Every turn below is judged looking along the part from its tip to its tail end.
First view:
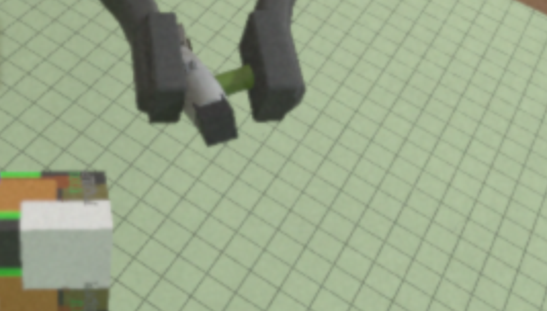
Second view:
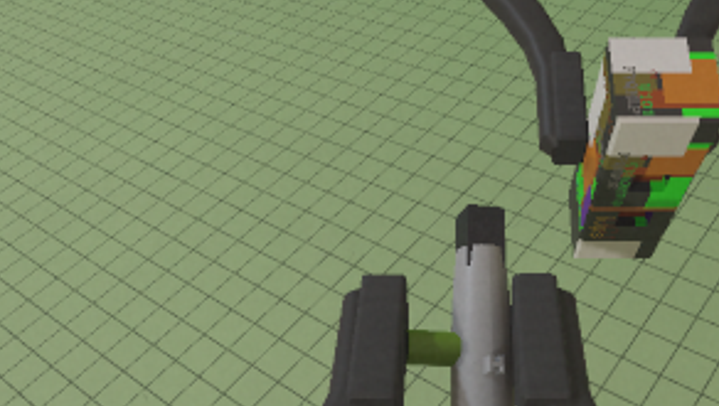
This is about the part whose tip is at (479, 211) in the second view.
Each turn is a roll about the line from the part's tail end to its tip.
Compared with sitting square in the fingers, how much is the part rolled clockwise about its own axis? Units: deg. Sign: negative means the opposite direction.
-17
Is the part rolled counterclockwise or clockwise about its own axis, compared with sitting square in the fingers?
Counterclockwise
